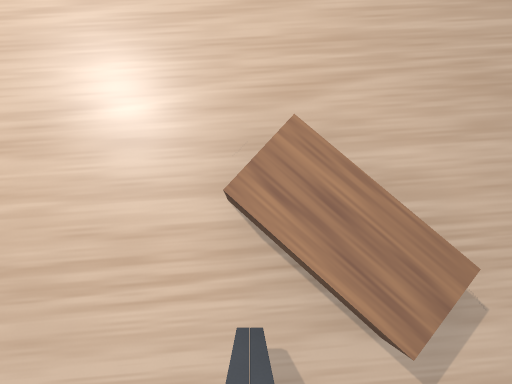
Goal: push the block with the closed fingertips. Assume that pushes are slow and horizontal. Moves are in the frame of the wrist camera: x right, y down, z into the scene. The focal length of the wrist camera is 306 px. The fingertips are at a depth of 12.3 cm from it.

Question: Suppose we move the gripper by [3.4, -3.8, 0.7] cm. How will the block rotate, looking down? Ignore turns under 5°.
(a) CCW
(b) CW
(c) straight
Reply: c

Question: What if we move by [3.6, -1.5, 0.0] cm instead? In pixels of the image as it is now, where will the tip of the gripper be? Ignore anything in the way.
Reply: [340, 302]
